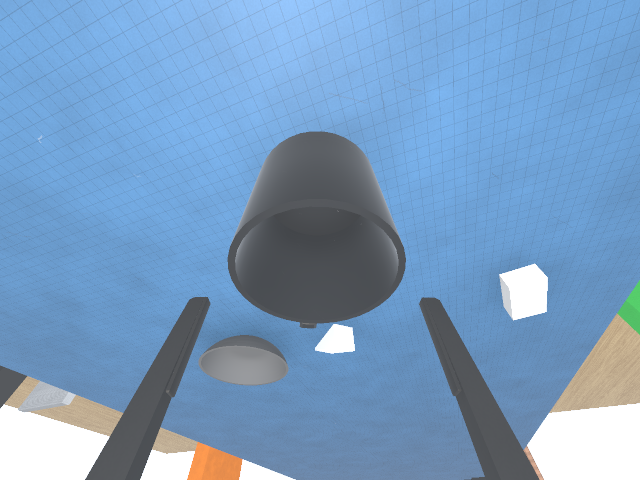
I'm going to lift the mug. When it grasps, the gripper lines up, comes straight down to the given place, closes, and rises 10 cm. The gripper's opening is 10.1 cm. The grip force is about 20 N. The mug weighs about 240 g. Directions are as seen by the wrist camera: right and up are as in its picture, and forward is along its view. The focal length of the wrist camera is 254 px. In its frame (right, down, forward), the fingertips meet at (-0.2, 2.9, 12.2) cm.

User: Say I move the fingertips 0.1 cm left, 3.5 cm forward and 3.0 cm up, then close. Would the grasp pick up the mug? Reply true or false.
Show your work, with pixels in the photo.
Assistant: Open fingertips: (232, 237) and (395, 238)
Their height above the table: 5.1 cm
Way in: clear.
The fingers overlap it by 3.5 cm from their tips.
Width at the pads: 8.5 cm
Once gripped, the pads press on it head-on.
Weight: about 240 g
Center of mass: (316, 224), 0.4 cm horizontally from the middle of where it's gripped
The pads can hold that.
Answer: true

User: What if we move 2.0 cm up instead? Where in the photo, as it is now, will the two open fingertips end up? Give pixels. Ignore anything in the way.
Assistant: (209, 258) and (420, 259)

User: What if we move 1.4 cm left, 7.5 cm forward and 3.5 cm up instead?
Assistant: (233, 231) and (364, 232)

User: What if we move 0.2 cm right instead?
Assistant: (213, 299) and (424, 300)

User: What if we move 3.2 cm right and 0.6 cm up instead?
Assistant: (276, 287) and (486, 288)
